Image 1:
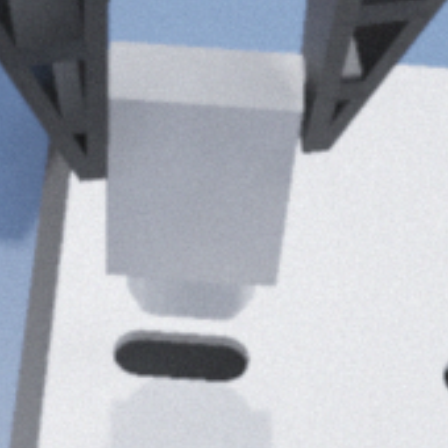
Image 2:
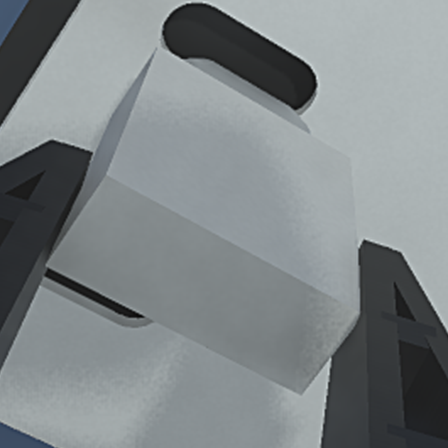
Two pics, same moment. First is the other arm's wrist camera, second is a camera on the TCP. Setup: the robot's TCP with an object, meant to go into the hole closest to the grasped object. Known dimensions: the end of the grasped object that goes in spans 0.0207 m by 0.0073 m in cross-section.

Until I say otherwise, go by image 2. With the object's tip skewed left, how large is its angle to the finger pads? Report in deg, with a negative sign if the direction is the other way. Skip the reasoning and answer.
2
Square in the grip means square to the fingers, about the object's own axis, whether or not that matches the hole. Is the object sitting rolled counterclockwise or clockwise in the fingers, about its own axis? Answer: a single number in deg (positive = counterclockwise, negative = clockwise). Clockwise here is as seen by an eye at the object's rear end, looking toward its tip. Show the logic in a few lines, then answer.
Across its tip, its midline runs from (182, 69) to (293, 133)
Square in the fingers, that would run from (176, 81) to (300, 121)
So it's rolled about 13° clockwise
=> -13
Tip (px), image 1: (189, 304)
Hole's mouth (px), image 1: (181, 355)
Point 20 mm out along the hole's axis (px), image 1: (187, 269)
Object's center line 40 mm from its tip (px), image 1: (204, 95)
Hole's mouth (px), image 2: (240, 62)
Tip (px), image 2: (239, 101)
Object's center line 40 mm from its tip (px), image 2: (211, 272)
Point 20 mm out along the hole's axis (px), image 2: (229, 121)
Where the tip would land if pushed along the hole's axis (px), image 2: (244, 66)
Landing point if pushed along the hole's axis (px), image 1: (186, 356)
